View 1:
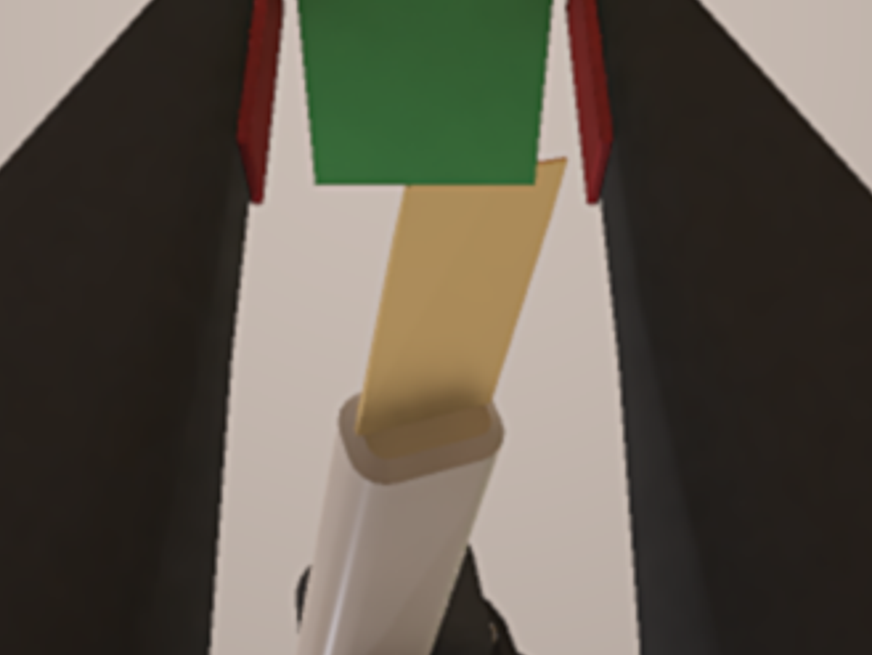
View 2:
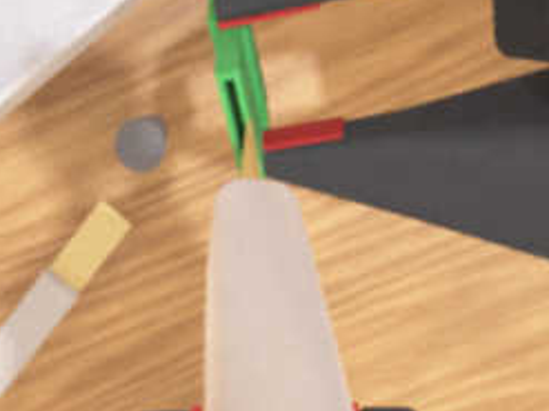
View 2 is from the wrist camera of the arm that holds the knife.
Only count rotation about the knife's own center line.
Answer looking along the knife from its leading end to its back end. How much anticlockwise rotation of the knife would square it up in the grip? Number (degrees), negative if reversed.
-9
